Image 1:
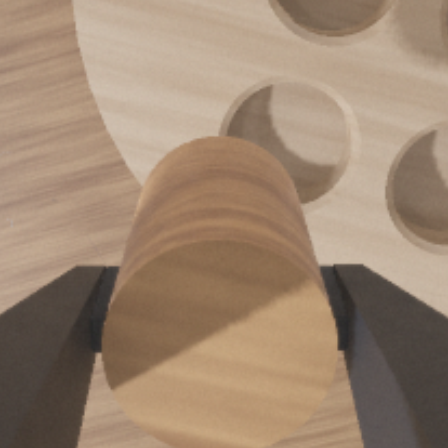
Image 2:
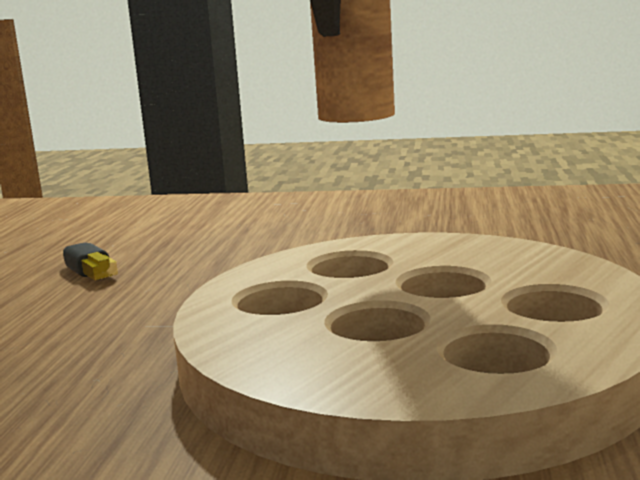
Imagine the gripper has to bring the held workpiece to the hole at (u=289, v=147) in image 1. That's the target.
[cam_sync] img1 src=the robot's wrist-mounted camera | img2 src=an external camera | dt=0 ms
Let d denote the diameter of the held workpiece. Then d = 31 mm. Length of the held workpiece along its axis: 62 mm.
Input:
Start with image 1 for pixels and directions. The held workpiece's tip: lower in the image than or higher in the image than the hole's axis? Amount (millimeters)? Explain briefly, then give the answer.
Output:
Leading end at (219, 216), hole at (289, 147)
Gap along the axis ≈ 57.2 mm
Pushed straight in, it lands at (223, 149)
Its miss has a component of 2.4 px toward the bottom of the picture
Scale that way ≈ 4.01 px/mm
Offset = 2.4 / 4.01 = 0.6 mm
Answer: Lower, 0.6 mm

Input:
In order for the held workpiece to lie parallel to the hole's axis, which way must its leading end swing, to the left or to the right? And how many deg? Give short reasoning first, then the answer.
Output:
Leading end at (219, 216)
50 mm back along its center line: (219, 316)
If it were straight, that would be at (212, 316)
The difference has a component of 7.5 px to the right
At about 7.03 px/mm, that's 7.5 / 7.03 = 1.1 mm
Its back end leans asin(1.1 / 50) = 1° that way, so its leading end points to the left
Answer: Right, 1°
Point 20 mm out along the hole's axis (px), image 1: (293, 166)
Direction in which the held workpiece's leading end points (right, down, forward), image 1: [-0.01, -0.35, 0.94]
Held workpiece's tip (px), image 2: (356, 115)
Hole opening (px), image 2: (349, 263)
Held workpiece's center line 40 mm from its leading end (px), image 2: (350, 12)
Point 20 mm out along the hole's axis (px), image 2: (347, 215)
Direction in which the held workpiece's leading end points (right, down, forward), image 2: [0.07, 0.95, 0.30]
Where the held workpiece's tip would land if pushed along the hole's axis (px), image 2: (362, 251)
